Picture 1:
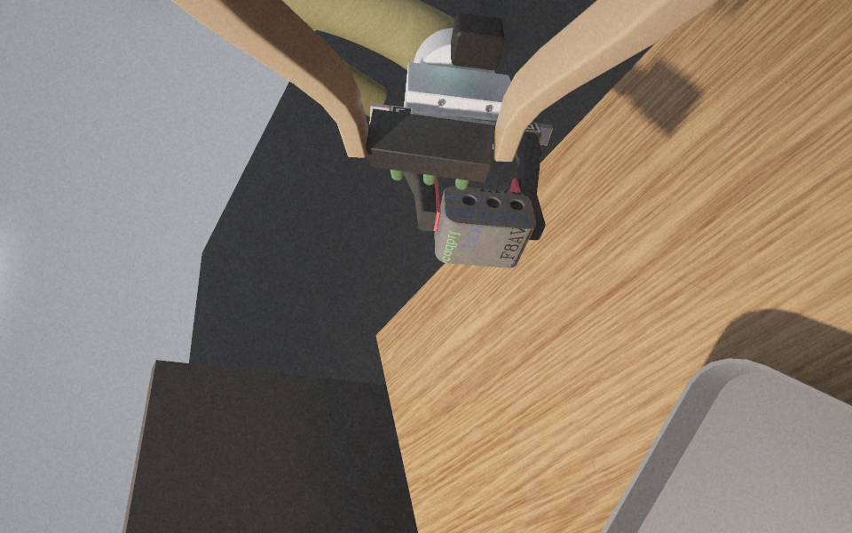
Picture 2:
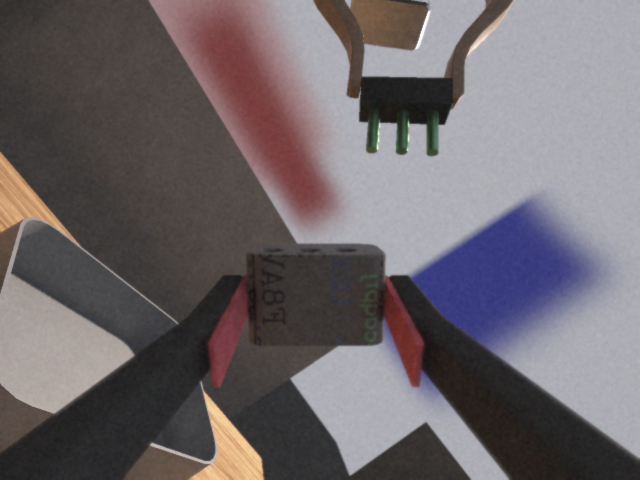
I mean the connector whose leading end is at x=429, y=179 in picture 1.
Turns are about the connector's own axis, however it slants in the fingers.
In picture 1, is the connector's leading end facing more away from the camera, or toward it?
away
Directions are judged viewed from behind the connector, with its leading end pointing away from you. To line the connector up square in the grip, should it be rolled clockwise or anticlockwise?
anticlockwise
